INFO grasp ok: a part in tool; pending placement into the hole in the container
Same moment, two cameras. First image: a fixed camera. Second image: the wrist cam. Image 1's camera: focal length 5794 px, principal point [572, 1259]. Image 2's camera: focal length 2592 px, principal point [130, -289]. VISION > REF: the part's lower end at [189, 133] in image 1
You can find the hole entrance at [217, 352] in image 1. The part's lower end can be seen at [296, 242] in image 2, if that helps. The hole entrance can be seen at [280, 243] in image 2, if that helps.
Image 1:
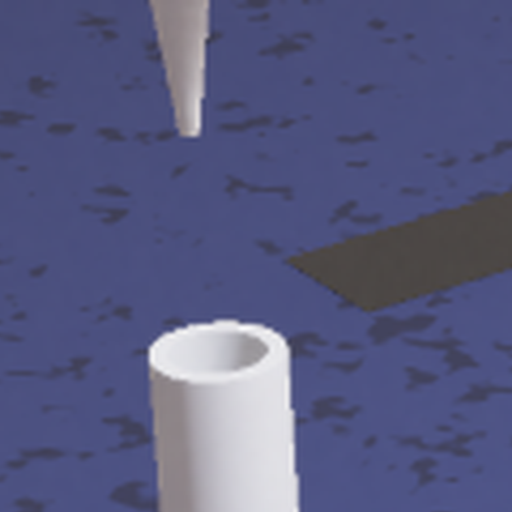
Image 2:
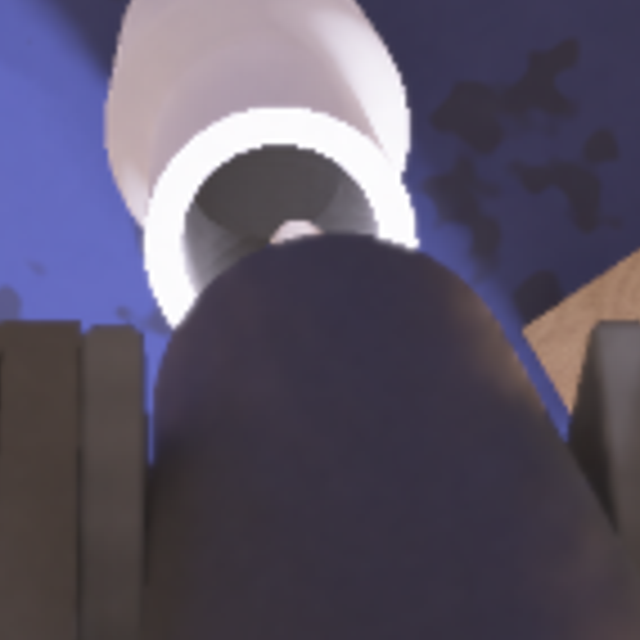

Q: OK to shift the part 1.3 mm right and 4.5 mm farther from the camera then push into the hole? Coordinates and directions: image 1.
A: Not yet. That move goes the wrong way. Shift the part 1.3 mm right and 4.5 mm closer to the camera. Then slide it straight in.
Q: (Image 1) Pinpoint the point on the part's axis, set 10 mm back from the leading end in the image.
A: [182, 46]
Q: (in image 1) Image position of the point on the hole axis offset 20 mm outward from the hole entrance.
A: [205, 182]
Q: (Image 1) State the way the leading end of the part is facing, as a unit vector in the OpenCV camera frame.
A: [0.03, 0.83, 0.55]
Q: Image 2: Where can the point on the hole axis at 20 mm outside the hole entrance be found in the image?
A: [296, 322]
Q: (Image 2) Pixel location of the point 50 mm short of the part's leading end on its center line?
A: [377, 585]
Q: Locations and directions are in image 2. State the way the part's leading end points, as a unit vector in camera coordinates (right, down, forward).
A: [0.02, 0.01, 1.00]
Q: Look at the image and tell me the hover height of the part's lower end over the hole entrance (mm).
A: 23.9 mm
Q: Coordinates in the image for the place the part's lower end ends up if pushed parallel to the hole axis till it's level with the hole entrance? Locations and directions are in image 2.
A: [277, 160]
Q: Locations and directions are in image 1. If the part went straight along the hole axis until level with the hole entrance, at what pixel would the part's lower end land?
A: [204, 336]
